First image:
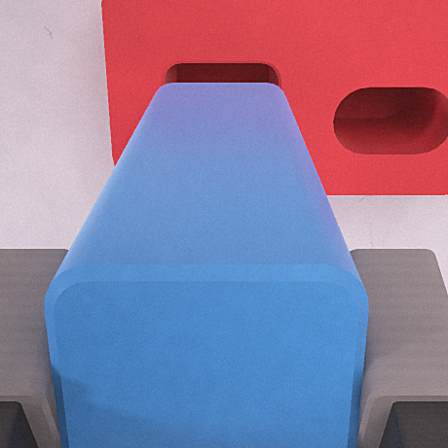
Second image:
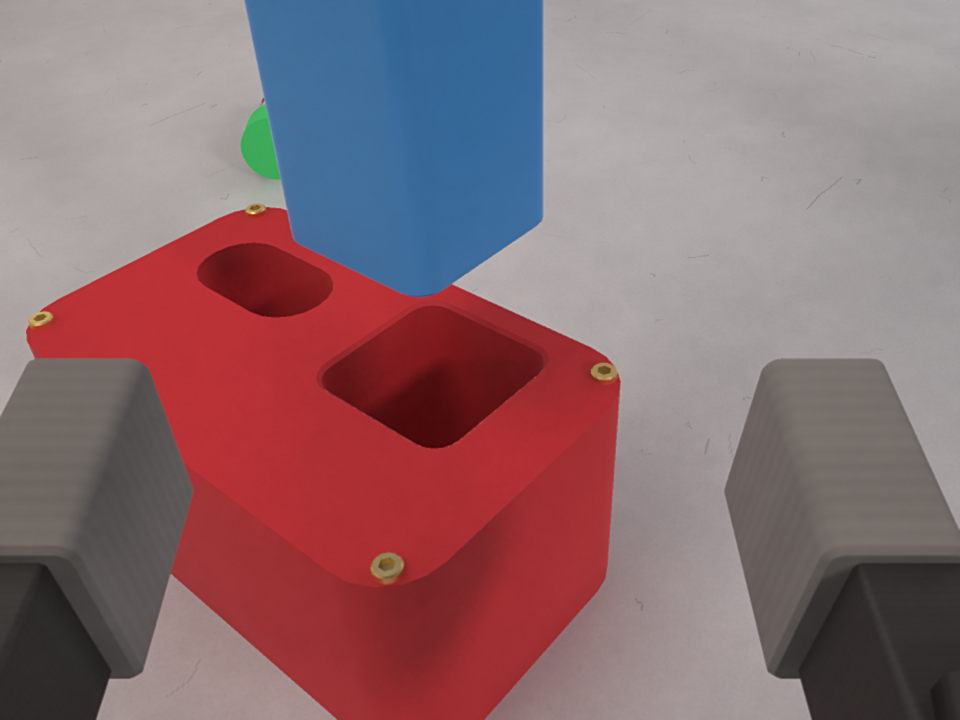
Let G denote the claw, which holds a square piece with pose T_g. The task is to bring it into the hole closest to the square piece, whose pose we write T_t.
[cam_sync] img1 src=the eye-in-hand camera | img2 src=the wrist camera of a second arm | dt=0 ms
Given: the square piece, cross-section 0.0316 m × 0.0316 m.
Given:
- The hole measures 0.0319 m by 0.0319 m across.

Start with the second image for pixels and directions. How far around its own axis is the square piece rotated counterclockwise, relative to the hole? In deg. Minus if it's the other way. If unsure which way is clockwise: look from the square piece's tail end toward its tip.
0
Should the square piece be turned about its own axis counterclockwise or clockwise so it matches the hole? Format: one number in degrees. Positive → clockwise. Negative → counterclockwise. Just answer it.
0
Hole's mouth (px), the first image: (221, 121)
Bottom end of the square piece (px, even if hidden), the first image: (220, 147)
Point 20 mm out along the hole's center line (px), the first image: (220, 138)
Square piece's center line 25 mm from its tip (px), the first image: (218, 178)
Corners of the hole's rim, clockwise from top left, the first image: (162, 63), (279, 63), (276, 175), (167, 175)
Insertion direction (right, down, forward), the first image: [0.00, -0.40, 0.92]
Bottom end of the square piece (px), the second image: (419, 230)
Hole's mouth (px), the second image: (432, 366)
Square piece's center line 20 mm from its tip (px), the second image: (407, 113)
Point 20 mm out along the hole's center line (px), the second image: (423, 275)
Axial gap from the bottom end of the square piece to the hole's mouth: 28.8 mm
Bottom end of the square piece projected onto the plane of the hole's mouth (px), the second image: (432, 366)
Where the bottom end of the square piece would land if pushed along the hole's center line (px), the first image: (221, 121)
